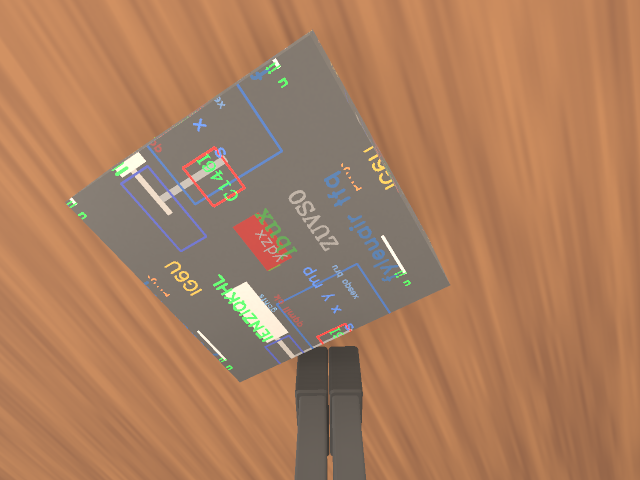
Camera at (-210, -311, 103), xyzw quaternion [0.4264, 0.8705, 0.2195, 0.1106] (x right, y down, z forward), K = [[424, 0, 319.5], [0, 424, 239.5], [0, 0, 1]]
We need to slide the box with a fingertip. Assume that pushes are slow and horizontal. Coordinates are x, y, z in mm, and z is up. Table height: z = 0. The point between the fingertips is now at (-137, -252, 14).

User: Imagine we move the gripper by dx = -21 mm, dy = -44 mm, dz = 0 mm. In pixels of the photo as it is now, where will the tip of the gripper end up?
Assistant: (240, 248)

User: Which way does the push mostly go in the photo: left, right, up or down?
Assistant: up

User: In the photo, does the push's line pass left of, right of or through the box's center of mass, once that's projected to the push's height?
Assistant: Left of it

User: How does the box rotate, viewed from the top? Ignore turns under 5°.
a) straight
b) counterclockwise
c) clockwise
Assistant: c
